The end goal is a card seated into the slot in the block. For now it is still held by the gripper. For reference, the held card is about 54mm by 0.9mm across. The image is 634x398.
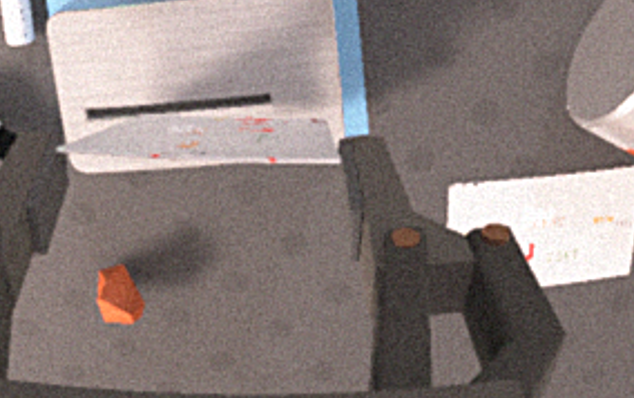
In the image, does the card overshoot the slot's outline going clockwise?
Yes.

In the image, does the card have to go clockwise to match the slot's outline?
No.

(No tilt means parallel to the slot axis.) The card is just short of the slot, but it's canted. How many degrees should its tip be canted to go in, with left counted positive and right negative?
+6°

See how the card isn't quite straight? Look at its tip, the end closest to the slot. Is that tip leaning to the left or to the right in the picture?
Right

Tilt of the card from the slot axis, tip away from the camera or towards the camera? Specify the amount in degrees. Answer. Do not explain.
15° away

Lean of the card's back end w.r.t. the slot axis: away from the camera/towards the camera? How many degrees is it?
15° towards

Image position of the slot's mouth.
(176, 108)

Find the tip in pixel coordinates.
(233, 118)

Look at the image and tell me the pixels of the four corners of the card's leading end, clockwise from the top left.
(147, 114), (321, 118), (321, 121), (147, 117)

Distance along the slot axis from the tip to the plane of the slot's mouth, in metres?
0.0038 m

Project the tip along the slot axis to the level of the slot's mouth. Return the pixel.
(234, 114)

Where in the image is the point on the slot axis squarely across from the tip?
(175, 112)

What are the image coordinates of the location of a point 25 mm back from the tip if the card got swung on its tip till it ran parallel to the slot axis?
(228, 152)
